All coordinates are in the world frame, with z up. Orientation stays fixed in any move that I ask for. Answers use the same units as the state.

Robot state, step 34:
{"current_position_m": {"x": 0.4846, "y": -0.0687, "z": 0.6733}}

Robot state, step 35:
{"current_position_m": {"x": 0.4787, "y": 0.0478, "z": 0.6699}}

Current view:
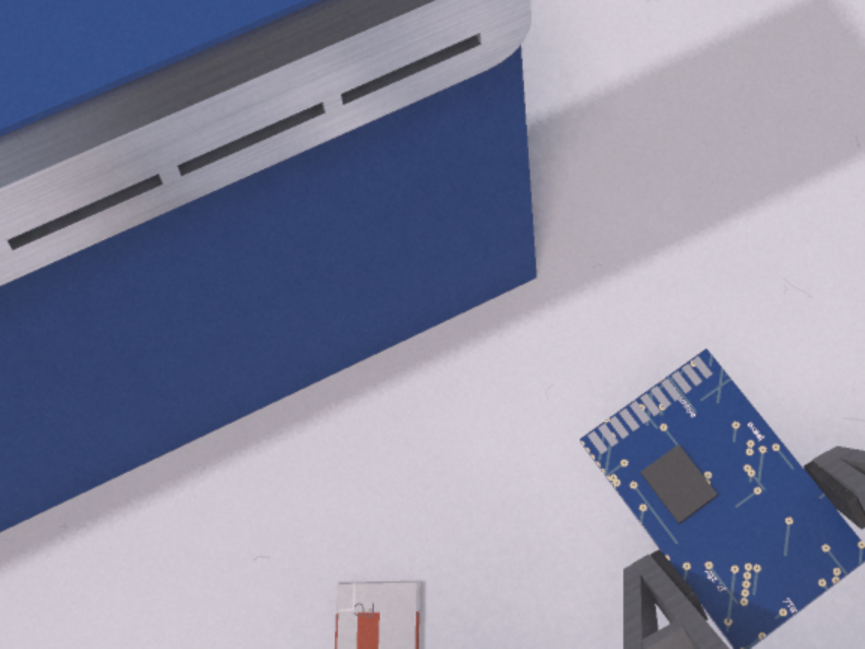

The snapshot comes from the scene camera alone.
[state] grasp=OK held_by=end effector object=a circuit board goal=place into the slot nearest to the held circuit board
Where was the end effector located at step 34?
{"x": 0.4846, "y": -0.0687, "z": 0.6733}
